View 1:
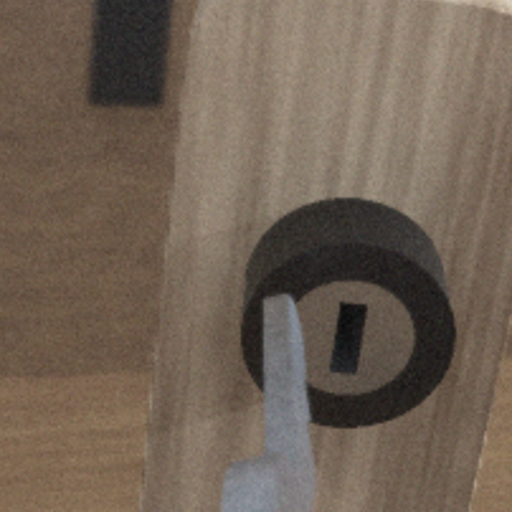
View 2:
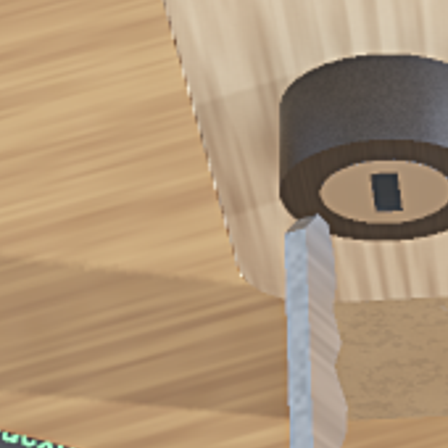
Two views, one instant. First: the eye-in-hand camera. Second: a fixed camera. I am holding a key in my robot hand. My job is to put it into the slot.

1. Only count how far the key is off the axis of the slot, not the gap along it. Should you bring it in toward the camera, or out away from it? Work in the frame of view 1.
Out away from it
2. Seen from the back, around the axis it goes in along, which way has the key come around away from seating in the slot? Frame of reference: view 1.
Counterclockwise
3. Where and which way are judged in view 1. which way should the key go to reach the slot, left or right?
right
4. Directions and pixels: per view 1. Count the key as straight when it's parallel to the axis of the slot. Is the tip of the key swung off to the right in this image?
No.
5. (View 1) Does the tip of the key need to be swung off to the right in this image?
Yes.
